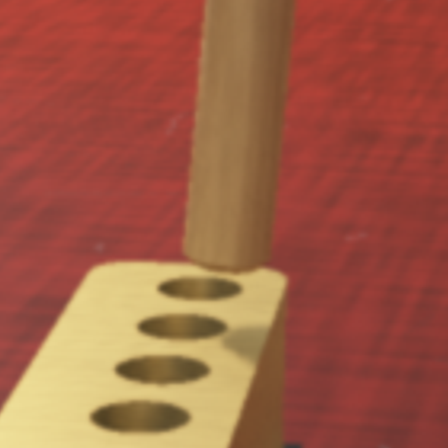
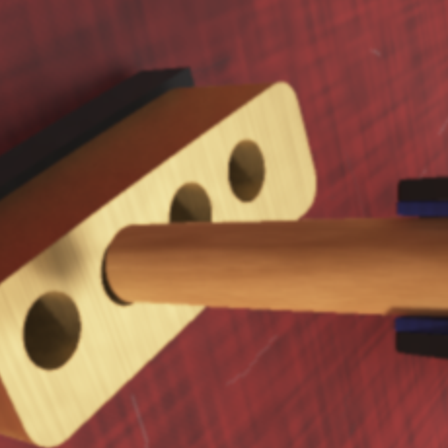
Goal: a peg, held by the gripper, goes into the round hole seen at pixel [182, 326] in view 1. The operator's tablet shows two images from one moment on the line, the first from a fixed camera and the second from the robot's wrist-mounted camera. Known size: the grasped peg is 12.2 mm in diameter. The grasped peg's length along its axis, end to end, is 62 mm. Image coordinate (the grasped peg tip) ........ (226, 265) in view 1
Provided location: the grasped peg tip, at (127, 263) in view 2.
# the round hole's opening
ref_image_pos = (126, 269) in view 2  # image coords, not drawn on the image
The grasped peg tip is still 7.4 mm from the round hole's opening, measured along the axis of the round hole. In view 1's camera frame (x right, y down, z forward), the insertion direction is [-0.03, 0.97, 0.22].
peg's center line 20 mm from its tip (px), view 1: (239, 124)
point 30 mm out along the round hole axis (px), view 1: (185, 113)
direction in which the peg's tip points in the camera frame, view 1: [-0.10, 0.97, 0.22]
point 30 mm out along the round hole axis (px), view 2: (274, 283)
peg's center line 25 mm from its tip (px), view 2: (253, 264)
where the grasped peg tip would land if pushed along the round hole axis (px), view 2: (94, 260)
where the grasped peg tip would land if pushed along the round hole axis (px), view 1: (225, 316)

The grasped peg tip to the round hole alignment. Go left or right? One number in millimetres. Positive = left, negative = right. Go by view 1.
6

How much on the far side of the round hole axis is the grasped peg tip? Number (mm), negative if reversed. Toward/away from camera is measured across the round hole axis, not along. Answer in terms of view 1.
5

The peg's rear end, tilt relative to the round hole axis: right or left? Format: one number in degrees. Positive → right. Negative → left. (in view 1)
4

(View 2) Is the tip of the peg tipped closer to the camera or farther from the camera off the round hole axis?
farther

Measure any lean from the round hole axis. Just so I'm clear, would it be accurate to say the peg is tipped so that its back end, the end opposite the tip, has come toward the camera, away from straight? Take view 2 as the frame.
Yes
